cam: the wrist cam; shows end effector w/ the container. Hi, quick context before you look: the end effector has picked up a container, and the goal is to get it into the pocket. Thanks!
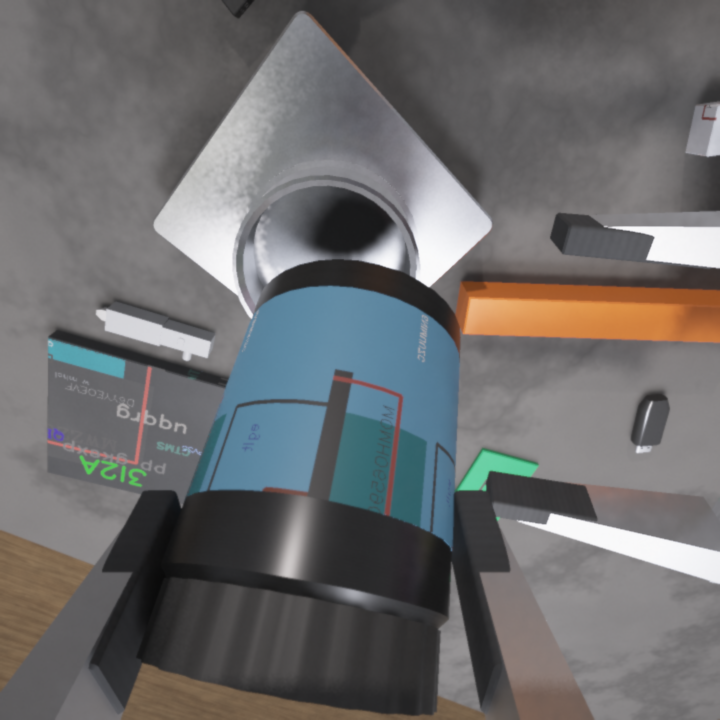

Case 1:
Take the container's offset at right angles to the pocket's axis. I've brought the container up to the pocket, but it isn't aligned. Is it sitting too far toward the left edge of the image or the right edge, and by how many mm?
The right edge, 11 mm
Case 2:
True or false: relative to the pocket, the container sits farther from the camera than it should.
True
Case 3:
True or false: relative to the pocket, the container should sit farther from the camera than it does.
False
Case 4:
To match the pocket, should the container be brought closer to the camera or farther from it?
Closer
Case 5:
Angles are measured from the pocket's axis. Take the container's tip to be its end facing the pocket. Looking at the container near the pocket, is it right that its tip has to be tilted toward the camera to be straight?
No
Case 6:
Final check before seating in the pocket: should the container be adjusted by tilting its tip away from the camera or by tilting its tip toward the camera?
It should be adjusted by tilting its tip 27.2° away from the camera.
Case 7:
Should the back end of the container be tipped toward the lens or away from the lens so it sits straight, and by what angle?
Toward the lens, 27.2°
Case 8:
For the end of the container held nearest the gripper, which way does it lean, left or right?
left
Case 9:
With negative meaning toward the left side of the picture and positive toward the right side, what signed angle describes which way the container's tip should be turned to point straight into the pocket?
-6.1°
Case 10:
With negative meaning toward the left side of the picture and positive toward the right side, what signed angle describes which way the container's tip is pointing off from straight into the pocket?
+6.1°
